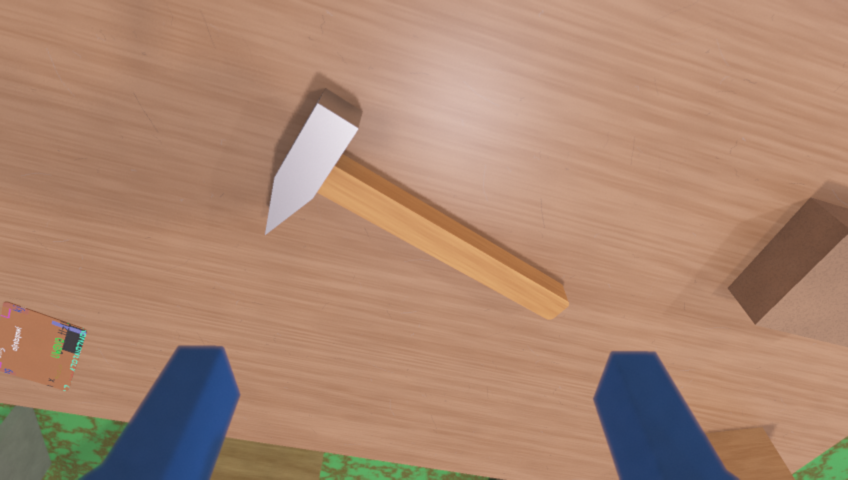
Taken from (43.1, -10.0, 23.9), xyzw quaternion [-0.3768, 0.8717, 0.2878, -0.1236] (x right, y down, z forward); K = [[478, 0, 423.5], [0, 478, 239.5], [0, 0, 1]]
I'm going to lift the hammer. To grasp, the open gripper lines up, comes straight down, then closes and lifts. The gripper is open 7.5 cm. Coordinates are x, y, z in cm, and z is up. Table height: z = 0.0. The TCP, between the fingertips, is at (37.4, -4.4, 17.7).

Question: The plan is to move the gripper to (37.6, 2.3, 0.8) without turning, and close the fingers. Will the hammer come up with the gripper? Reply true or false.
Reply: true
